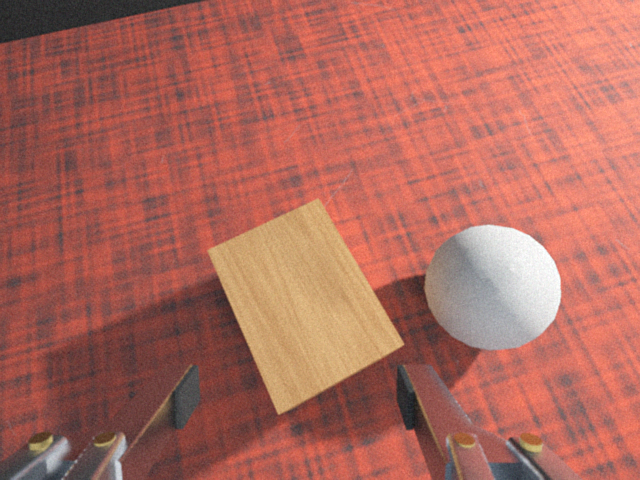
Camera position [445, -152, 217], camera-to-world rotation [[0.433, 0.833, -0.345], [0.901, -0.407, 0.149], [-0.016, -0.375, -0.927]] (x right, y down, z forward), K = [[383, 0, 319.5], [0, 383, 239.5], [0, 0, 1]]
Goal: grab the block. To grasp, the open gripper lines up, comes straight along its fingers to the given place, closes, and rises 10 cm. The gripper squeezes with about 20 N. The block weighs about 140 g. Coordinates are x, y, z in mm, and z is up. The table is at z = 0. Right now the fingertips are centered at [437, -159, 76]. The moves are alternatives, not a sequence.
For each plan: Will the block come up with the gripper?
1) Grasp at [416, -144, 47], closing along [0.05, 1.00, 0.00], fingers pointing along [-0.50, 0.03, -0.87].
Yes
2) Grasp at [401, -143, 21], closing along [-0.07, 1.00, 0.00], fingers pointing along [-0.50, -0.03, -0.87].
Yes
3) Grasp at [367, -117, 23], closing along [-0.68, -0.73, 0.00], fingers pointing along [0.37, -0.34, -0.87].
No
